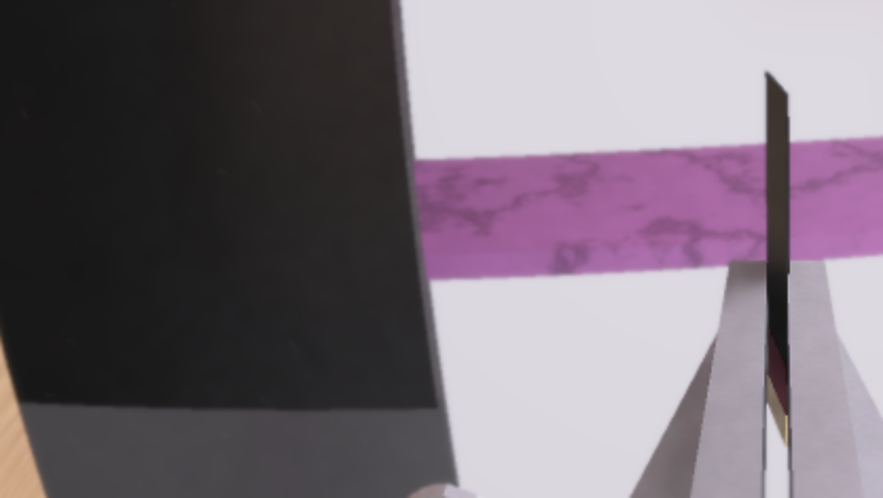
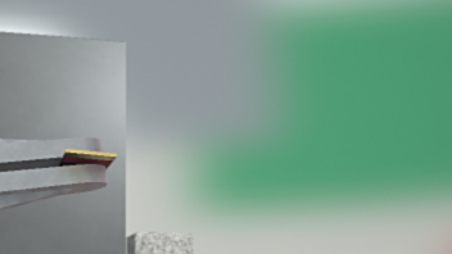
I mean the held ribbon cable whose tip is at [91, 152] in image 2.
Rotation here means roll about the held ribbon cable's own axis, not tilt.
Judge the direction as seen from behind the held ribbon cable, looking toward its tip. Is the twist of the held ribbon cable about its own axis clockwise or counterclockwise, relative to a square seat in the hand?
counterclockwise
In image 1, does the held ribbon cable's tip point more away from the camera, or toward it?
away
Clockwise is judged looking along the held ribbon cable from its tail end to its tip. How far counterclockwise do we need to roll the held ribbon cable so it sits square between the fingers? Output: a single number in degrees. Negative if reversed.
-11
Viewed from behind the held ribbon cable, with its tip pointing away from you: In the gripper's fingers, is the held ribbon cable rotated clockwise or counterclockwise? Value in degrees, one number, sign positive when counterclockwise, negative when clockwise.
+11
